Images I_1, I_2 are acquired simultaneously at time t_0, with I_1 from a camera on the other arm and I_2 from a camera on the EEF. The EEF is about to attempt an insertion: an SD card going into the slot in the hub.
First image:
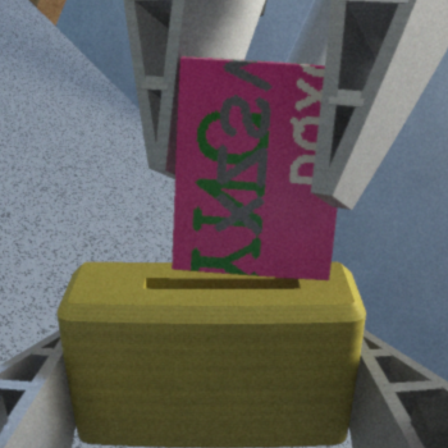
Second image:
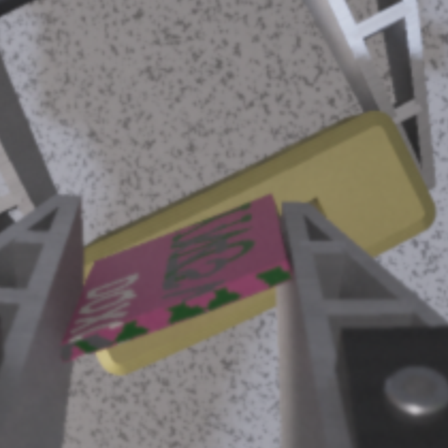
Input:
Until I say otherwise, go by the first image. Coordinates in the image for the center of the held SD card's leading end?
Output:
(250, 273)
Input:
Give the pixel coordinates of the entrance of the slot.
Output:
(222, 283)
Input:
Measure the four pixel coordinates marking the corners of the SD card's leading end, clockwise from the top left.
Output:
(173, 265), (327, 276), (329, 281), (171, 270)
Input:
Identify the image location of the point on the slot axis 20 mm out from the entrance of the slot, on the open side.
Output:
(222, 168)
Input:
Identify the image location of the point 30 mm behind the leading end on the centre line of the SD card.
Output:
(264, 75)
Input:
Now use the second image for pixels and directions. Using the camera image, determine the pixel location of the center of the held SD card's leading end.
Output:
(185, 235)
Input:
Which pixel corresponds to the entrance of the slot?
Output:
(235, 252)
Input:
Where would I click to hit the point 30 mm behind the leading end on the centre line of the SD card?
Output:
(174, 308)
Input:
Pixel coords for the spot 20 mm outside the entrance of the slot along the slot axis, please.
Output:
(234, 271)
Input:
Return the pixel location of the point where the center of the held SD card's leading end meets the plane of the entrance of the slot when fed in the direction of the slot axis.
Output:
(187, 231)
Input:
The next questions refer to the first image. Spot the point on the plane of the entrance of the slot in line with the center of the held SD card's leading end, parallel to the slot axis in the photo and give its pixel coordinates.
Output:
(249, 300)
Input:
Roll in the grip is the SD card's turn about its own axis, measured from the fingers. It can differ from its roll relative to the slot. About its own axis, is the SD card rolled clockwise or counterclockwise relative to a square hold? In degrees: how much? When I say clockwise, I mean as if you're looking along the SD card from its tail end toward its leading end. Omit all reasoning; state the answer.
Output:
counterclockwise, 24 deg
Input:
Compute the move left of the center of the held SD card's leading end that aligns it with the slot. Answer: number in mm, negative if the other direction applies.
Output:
4.5
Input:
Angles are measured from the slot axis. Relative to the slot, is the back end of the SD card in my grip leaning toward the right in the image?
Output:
Yes
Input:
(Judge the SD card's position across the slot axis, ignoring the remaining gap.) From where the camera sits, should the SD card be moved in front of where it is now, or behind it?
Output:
behind
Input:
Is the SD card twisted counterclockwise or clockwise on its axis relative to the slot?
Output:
clockwise
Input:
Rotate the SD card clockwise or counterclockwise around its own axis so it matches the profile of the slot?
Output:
counterclockwise
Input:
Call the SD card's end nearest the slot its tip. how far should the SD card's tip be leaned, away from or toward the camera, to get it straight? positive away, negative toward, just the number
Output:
+8°
